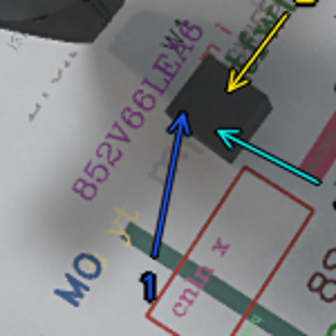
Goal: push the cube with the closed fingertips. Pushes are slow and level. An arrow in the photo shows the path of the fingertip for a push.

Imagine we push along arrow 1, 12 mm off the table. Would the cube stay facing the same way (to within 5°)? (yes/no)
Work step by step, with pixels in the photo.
The push goes from (154, 256) to (182, 114).
In the photo, it goes mostly up.
The center of mass is at (219, 110).
The push's line passes left of the center of mass.
Pushing up, left of the center of mass, turns it clockwise.
Answer: no
